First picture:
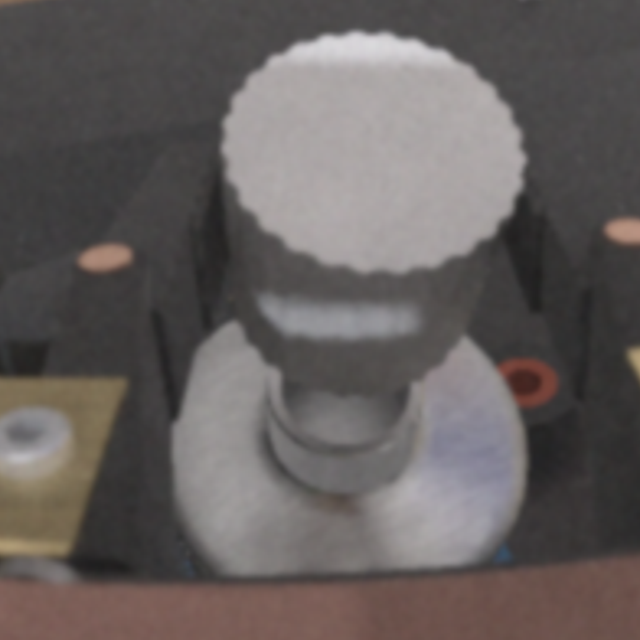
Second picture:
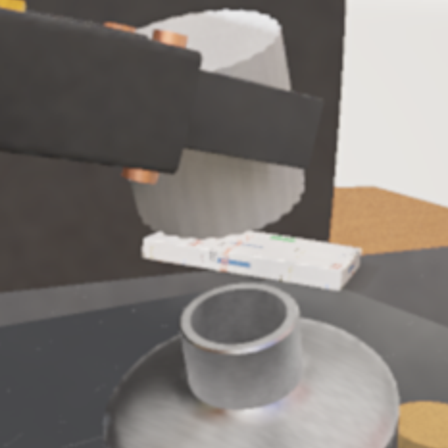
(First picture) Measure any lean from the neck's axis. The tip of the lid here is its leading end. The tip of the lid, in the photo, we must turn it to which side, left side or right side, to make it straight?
right
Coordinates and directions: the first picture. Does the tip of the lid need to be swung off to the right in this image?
Yes.
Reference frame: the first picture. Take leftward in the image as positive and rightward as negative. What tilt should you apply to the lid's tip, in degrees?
-3°
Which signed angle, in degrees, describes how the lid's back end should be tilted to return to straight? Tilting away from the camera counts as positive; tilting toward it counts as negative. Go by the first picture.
+4°
